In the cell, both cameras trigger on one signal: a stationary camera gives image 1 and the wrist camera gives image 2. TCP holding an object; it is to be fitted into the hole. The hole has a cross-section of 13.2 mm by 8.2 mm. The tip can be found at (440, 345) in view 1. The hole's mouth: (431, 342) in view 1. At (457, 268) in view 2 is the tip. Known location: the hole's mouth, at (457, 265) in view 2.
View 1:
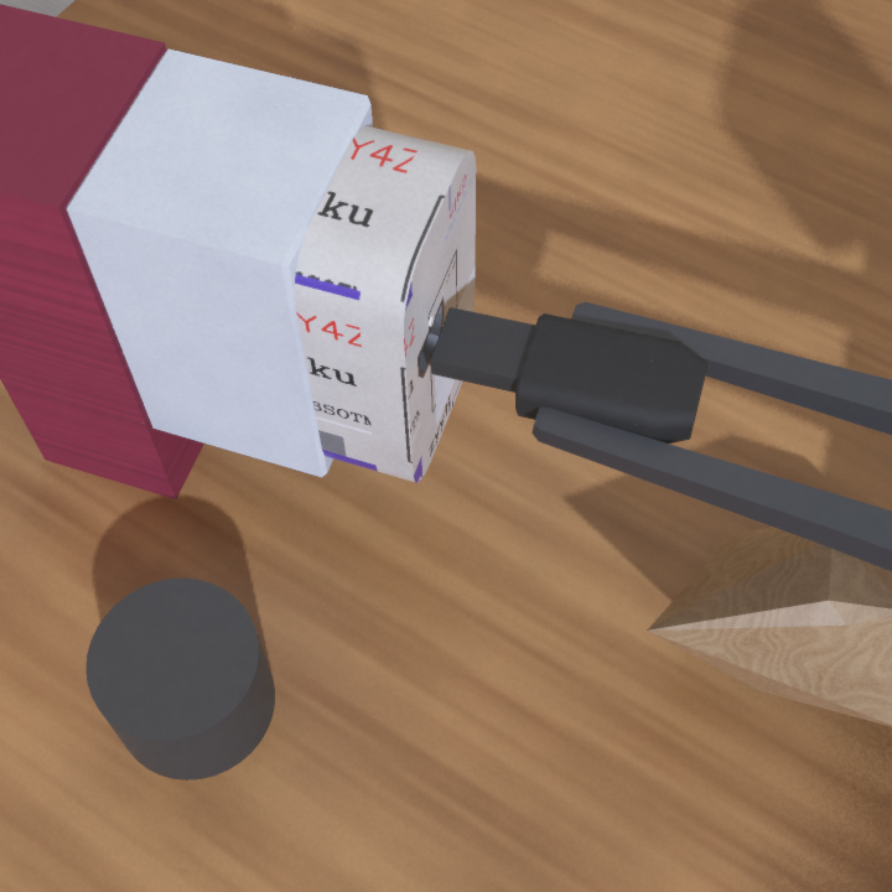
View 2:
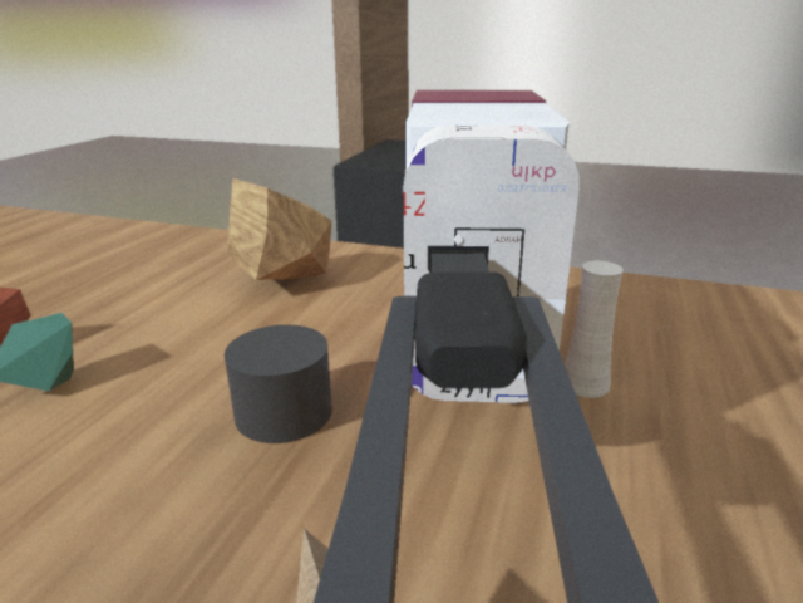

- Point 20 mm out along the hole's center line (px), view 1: (529, 368)
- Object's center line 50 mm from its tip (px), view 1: (695, 400)
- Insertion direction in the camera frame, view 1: [-0.95, -0.27, 0.17]
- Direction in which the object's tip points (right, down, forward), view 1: [-0.96, -0.22, 0.20]
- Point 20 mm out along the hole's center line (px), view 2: (459, 298)
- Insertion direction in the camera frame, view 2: [0.07, -0.43, 0.90]
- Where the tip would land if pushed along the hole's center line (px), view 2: (457, 265)
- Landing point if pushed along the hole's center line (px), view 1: (431, 342)

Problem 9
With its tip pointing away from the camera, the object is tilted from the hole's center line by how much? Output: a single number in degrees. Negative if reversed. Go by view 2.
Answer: 2

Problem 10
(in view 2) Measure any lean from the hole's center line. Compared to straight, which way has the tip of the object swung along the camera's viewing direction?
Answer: Away from the camera

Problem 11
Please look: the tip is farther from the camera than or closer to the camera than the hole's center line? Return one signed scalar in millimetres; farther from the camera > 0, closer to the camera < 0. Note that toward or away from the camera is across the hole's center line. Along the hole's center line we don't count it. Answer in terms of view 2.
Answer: 0.1

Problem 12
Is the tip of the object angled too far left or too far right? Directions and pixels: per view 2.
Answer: Too far left

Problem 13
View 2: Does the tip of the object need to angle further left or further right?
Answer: Further right

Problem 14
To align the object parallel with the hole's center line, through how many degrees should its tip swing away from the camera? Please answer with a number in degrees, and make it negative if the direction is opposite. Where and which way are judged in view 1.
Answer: -1

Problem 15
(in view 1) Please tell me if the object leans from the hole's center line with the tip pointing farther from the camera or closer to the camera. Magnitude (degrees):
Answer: Farther, 1°

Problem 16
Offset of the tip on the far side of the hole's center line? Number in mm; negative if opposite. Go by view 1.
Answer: 0.0

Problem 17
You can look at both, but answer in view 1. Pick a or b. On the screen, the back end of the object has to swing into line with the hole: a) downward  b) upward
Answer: a

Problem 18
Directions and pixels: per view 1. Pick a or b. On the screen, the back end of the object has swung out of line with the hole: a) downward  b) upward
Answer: b
